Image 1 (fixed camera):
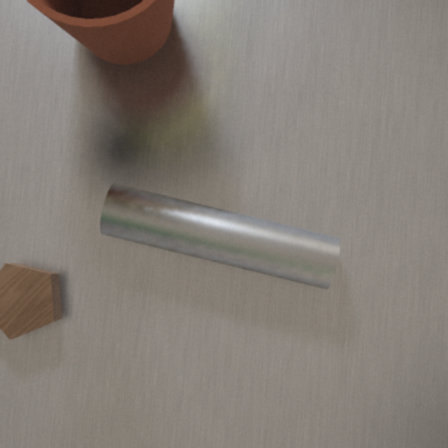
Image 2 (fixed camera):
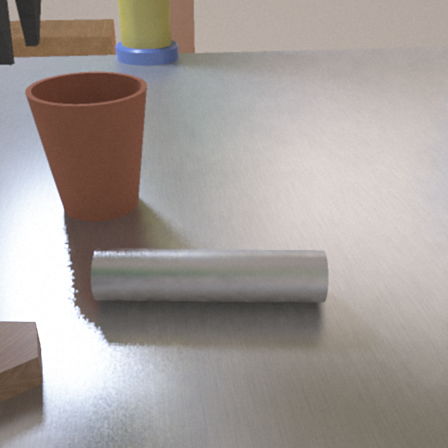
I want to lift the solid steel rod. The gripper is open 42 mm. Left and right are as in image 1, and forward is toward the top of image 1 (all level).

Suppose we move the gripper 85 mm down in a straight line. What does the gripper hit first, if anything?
The cup
